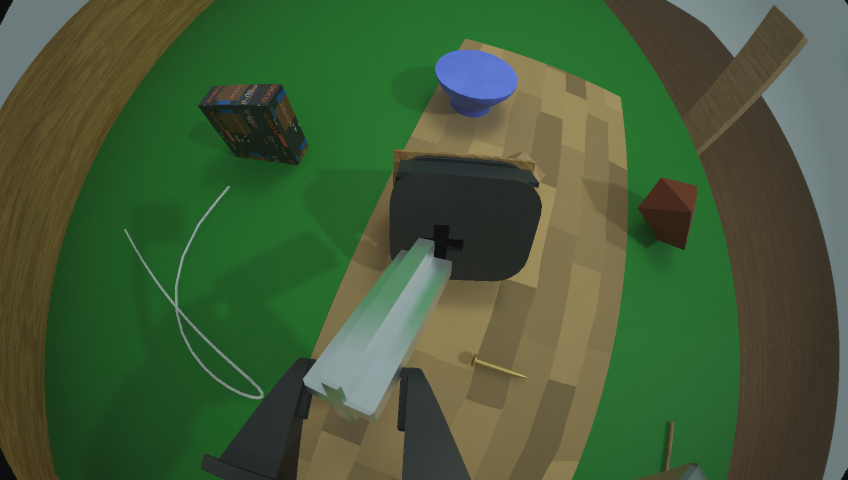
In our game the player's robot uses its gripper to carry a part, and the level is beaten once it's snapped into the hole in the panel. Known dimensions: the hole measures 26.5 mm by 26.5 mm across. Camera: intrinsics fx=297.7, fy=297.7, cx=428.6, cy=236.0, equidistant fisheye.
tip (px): (426, 260)
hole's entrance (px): (440, 244)
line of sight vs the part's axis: 41 degrees
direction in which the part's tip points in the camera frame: [0.34, -0.49, 0.80]
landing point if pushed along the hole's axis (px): (427, 232)
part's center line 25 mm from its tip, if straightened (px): (425, 297)
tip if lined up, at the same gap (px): (441, 273)
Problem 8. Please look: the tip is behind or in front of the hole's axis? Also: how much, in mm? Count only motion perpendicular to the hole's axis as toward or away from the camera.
in front, 9 mm
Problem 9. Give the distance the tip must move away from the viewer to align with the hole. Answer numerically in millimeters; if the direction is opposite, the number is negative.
+9
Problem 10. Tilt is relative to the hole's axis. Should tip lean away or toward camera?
toward
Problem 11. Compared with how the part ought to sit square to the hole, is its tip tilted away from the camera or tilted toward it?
Away from the camera
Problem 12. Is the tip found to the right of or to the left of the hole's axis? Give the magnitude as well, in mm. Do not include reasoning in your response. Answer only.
left, 7 mm
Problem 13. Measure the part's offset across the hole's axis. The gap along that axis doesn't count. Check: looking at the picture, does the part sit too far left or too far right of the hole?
Too far left
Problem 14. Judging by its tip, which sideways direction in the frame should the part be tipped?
Left
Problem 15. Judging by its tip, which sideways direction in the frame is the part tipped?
Right
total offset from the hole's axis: 11 mm
